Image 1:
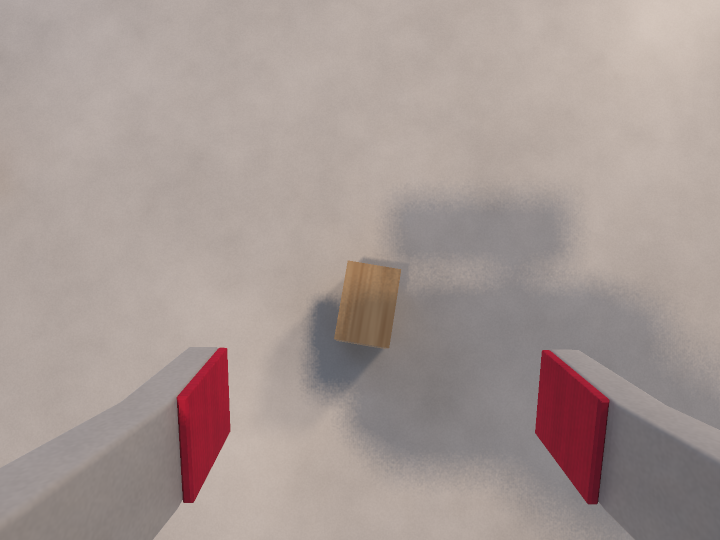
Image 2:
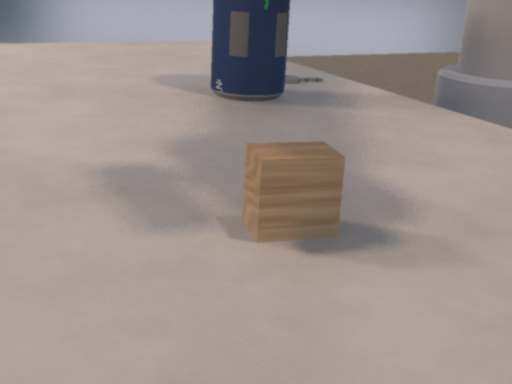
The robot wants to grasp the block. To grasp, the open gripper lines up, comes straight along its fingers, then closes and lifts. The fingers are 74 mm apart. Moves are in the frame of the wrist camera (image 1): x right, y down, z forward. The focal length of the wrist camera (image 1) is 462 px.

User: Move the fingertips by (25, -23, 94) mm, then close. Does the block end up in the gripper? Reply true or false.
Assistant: false

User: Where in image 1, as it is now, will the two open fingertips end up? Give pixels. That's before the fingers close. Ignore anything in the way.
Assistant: (346, 283) and (512, 285)

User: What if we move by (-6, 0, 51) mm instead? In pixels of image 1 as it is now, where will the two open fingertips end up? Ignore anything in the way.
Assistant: (254, 351) and (465, 353)
